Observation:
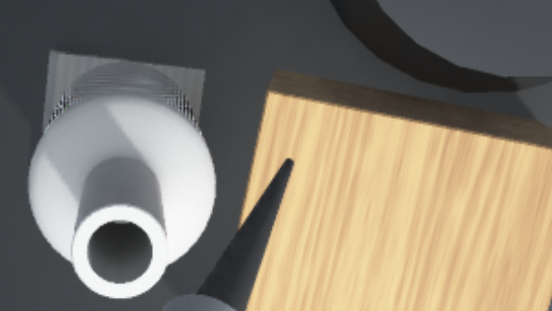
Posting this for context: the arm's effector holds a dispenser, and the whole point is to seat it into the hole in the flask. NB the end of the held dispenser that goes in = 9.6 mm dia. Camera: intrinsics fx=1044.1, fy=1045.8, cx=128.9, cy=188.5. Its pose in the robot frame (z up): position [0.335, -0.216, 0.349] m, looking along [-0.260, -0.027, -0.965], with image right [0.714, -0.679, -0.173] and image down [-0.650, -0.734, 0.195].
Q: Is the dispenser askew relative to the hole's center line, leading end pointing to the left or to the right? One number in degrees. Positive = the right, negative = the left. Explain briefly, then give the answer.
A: Leading end at (289,162)
30 mm back along its center line: (243,256)
If it were straight, that would be at (316,196)
The difference has a component of 66.3 px to the left
At about 5.85 px/mm, that's 66.3 / 5.85 = 11.3 mm
Its tail end leans asin(11.3 / 30) = 22° that way, so its leading end points to the right
Final answer: 22

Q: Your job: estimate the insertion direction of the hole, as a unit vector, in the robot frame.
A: [-0.11, 0.13, -0.98]

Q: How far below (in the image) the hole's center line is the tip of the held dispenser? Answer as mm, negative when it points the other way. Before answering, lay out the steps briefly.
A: Leading end at (289,162), hole at (119,252)
Gap along the axis ≈ 1.5 mm
Pushed straight in, it lands at (288,160)
Its miss has a component of 91.2 px toward the top of the picture
Scale that way ≈ 4.9 px/mm
Offset = 91.2 / 4.9 = 18.6 mm
Final answer: -18.6

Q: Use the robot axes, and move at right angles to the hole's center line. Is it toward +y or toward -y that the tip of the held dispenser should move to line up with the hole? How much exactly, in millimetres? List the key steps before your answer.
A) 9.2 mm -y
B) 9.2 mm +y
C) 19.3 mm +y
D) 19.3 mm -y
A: Move to the right ≈ -33.2 mm, along [0.71, -0.68, -0.17]
Move toward the bottom of the picture ≈ 18.6 mm, along [-0.69, -0.72, -0.02]
y: -33.2 × -0.68 + 18.6 × -0.72 = 9.2 mm
Final answer: B

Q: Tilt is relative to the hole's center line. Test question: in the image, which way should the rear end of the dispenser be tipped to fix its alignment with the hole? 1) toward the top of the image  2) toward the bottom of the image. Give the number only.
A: 1

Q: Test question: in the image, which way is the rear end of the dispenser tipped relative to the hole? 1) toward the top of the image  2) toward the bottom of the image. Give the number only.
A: 2

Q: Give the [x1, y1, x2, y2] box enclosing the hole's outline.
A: [86, 219, 152, 283]

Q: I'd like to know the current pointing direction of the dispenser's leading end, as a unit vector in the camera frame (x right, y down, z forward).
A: [0.38, -0.56, 0.74]

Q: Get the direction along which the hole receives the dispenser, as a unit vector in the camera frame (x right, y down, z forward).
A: [0.00, -0.22, 0.98]
